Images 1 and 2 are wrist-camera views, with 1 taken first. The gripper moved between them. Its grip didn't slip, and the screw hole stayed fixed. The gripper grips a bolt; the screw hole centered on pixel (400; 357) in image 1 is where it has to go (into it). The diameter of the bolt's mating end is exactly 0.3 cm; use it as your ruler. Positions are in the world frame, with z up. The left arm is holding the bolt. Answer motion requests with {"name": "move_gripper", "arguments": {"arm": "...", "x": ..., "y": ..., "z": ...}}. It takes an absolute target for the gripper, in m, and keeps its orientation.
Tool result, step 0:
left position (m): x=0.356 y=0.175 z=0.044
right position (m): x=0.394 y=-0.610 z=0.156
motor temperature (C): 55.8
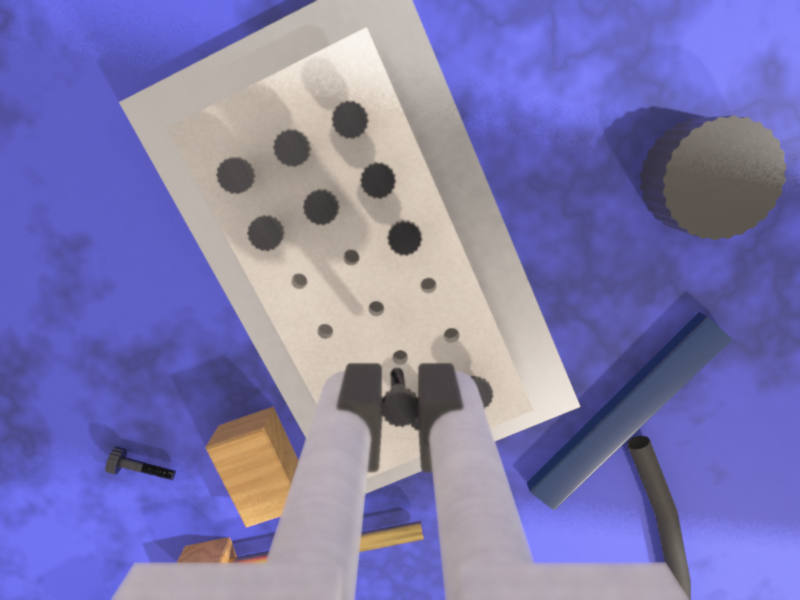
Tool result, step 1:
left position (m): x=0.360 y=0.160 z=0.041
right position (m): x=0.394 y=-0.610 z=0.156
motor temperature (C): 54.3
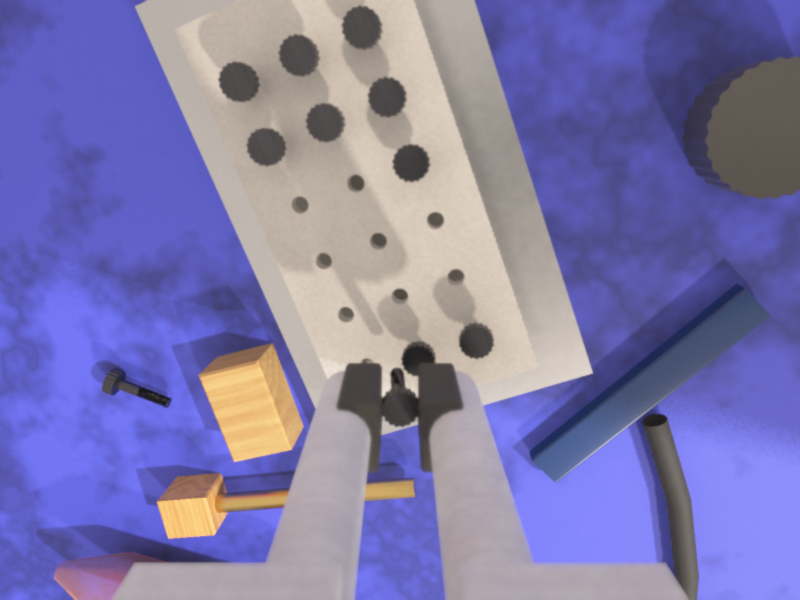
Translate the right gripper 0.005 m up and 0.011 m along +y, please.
{"name": "move_gripper", "arguments": {"arm": "right", "x": 0.394, "y": -0.599, "z": 0.161}}
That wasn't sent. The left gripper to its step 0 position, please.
{"name": "move_gripper", "arguments": {"arm": "left", "x": 0.356, "y": 0.175, "z": 0.044}}
